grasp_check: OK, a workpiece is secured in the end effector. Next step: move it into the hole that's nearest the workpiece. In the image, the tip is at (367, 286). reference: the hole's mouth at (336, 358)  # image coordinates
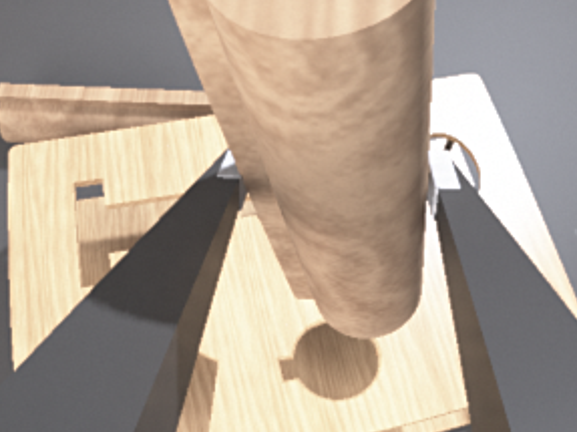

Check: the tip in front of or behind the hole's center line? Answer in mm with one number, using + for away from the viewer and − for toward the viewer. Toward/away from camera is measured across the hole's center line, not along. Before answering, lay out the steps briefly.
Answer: Tip at (367, 286), hole at (336, 358)
Gap along the axis ≈ 68.2 mm
Pushed straight in, it lands at (348, 350)
Its miss has a component of 11.0 px away from the viewer
Scale that way ≈ 2.47 px/mm
Offset = 11.0 / 2.47 = 4.5 mm
Final answer: 4.5
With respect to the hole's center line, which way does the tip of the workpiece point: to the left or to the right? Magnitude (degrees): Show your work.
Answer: Tip at (367, 286)
50 mm back along its center line: (356, 216)
If it were straight, that would be at (390, 209)
The difference has a component of 30.5 px to the left
At about 4.29 px/mm, that's 30.5 / 4.29 = 7.1 mm
Its back end leans asin(7.1 / 50) = 8° that way, so its tip points to the right
Final answer: 8° right
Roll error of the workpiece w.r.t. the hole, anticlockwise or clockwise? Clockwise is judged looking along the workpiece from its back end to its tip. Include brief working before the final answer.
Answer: Across its tip, its midline runs from (304, 285) to (431, 286)
Matched to the hole, that would run from (306, 302) to (428, 269)
So it's rolled about 17° clockwise
Final answer: Clockwise
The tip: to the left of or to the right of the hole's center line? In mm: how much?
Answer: 3.3 mm right
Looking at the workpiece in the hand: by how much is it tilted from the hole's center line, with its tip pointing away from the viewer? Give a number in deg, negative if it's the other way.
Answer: 4
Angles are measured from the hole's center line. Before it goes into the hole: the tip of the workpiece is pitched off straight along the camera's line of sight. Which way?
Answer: Away from the lens
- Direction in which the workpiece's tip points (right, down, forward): [0.08, 0.59, 0.80]
